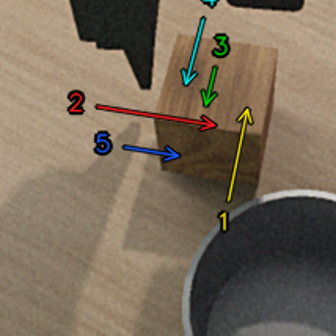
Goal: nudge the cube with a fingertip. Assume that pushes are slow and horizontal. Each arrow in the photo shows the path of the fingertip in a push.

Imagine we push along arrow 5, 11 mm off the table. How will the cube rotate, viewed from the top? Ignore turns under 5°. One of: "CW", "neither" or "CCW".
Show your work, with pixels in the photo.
The push goes from [124, 147] to [178, 155].
In the photo, it goes mostly right.
The center of mass is at [218, 110]. Projected to the push's height, it's at [218, 127].
The push's line passes below the center of mass.
Pushing right, below the center of mass, turns it counterclockwise.
Answer: CCW
